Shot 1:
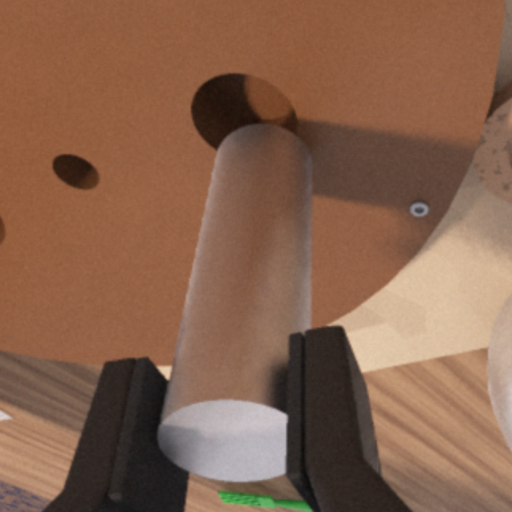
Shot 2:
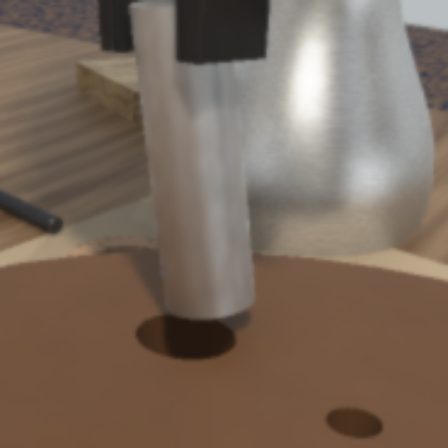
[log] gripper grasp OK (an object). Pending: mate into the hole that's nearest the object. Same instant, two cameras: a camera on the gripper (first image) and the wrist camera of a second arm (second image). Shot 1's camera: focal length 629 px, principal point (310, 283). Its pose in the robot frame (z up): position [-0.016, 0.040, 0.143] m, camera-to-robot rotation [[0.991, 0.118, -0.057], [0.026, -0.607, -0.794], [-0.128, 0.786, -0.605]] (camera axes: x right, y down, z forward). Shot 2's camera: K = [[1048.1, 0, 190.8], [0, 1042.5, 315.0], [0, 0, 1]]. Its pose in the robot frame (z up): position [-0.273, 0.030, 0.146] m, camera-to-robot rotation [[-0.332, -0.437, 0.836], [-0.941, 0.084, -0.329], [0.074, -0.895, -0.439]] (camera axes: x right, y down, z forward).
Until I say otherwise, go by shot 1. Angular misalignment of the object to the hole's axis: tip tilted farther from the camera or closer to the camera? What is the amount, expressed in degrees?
farther, 10°
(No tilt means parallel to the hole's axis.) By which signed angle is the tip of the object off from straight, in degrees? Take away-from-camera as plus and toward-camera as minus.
+10°
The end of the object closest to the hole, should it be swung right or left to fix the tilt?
It should be swung right.
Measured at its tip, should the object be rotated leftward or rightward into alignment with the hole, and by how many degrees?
Rightward, 4°
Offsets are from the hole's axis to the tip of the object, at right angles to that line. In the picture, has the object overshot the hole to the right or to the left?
It has overshot to the right.
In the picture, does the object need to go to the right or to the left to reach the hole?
It needs to go to the left.
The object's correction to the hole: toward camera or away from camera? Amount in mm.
Toward camera, 7 mm.
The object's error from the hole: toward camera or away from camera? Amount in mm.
Away from camera, 7 mm.
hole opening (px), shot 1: (244, 120)
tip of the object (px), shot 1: (264, 167)
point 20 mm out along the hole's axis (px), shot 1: (227, 176)
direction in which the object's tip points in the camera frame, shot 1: [0.01, -0.70, 0.72]
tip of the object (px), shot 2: (210, 301)
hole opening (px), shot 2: (186, 335)
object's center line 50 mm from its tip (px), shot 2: (191, 116)
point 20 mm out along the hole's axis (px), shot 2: (191, 266)
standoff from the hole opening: 7 mm
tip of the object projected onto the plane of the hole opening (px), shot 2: (208, 323)
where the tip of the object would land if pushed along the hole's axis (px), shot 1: (268, 149)
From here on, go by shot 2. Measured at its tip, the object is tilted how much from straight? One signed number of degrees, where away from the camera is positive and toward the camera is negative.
-3°
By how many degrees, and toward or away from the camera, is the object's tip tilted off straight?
3 degrees, toward the camera.
